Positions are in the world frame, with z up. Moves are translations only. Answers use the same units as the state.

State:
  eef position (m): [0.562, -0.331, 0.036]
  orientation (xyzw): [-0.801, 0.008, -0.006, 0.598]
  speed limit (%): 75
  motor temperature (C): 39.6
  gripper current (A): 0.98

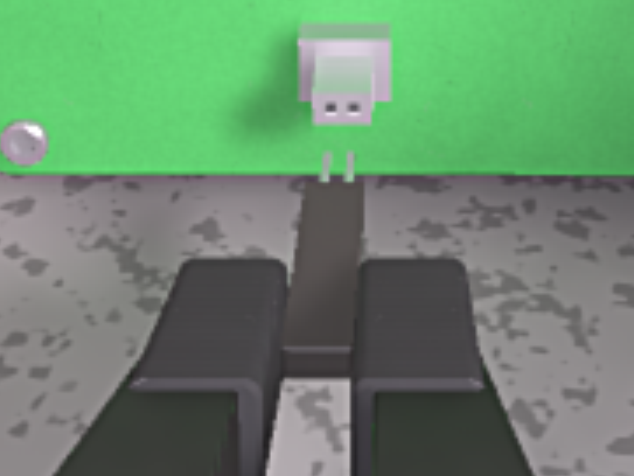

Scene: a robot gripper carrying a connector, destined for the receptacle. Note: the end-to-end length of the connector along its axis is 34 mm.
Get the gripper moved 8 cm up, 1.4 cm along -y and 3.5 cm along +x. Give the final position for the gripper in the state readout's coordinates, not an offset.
[0.597, -0.345, 0.116]
